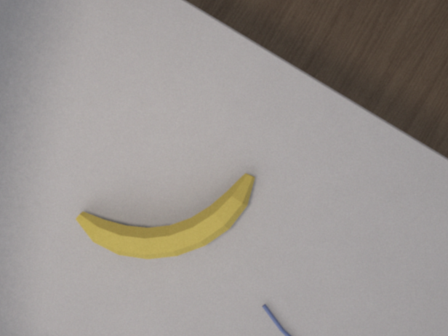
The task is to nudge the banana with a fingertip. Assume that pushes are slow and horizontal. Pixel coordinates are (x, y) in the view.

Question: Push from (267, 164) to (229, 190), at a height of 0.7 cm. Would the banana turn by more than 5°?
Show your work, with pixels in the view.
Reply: In the view, it goes mostly left.
The center of mass is at (171, 229).
The push's line passes through the center of mass.
Pushing left, through the center of mass, slides it with almost no turn.
Answer: No.
